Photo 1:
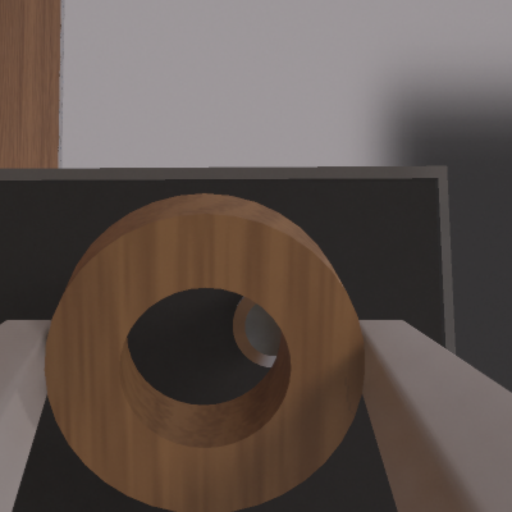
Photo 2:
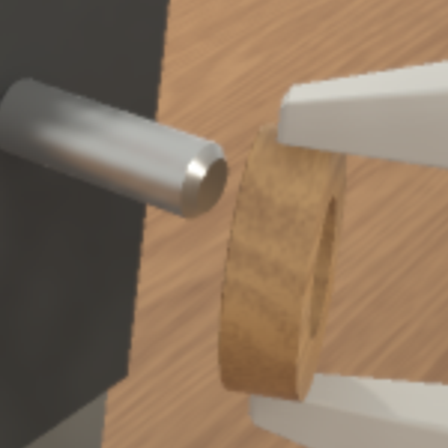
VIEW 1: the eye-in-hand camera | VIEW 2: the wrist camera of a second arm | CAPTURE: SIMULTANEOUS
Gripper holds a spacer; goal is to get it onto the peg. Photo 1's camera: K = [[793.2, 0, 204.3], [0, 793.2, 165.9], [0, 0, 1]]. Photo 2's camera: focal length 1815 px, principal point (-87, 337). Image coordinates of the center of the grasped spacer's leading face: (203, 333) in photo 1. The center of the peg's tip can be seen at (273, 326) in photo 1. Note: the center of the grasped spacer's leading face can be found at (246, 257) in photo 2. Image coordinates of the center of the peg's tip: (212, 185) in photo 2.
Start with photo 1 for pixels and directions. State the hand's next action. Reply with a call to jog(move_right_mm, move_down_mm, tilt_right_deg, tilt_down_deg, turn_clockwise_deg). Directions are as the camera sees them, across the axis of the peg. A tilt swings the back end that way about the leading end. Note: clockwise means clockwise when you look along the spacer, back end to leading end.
jog(8.9, -0.6, -4, -20, 0)

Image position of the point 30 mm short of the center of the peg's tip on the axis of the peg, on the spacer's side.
(286, 341)

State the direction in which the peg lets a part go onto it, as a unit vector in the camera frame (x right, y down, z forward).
[0.05, 0.15, 0.99]

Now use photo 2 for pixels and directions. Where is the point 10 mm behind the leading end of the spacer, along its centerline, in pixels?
(322, 268)

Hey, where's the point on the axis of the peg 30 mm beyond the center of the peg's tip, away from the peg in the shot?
(420, 259)

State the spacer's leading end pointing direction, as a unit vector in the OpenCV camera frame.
[-0.94, -0.15, 0.31]

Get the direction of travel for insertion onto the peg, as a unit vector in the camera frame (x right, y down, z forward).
[-0.77, -0.35, 0.54]

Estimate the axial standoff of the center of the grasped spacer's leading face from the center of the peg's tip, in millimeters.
6.1

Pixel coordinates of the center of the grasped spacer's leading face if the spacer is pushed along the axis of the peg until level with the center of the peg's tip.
(207, 242)

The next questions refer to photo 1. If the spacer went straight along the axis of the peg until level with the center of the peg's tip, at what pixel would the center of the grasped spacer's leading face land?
(206, 331)
